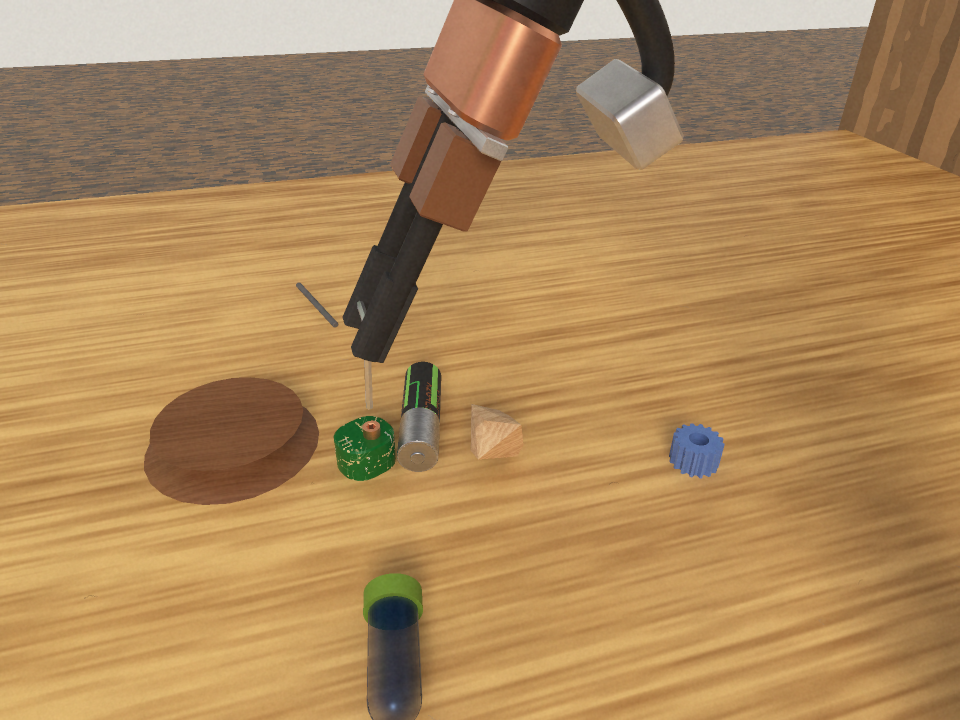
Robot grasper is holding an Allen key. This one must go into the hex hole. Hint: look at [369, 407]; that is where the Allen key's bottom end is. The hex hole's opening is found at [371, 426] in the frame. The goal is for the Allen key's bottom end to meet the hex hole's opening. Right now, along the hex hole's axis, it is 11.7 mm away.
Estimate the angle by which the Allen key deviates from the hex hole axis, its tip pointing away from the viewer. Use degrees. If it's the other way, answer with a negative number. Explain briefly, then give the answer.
If it were straight, the Allen key would be seen about 52° from end-on
It's seen about 53° from end-on
Its rear end leans 53 - 52 = 1° away from the viewer, so its tip points toward the viewer
So: -1
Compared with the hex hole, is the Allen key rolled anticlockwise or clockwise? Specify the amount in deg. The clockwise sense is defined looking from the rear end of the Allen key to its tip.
Can't tell exactly from this view: probably between 62° clockwise and 11° clockwise. A closer look or another angle would help.
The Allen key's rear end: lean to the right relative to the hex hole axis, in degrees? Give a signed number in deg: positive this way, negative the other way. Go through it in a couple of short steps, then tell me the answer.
Tip at [369, 407]
20 mm back along its center line: [368, 374]
If it were straight, that would be at [366, 374]
The difference has a component of 1.9 px to the right
At about 2.14 px/mm, that's 1.9 / 2.14 = 0.9 mm
Its rear end leans asin(0.9 / 20) = 3° that way, so its tip points to the left
So: +3
